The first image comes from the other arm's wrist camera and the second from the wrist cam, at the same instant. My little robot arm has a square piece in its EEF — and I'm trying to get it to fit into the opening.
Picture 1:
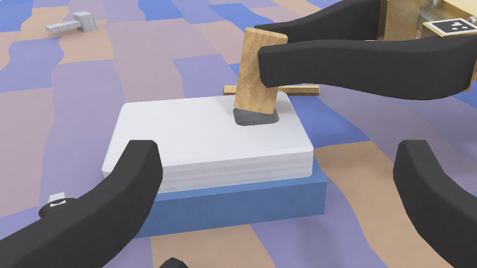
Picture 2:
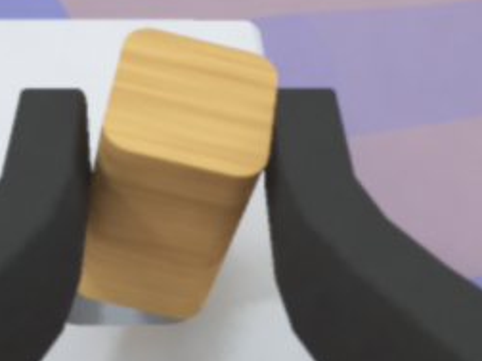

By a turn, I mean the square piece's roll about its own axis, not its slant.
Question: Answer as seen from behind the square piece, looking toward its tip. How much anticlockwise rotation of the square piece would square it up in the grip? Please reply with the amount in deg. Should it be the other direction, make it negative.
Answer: 9
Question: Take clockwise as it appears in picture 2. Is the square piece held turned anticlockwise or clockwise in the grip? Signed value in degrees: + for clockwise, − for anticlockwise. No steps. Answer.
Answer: 9
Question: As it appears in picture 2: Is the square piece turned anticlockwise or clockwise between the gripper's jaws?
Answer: Clockwise
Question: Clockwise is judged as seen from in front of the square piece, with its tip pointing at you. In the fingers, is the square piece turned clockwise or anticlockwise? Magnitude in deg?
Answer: Anticlockwise, 9°
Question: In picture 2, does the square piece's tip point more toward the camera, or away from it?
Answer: Away
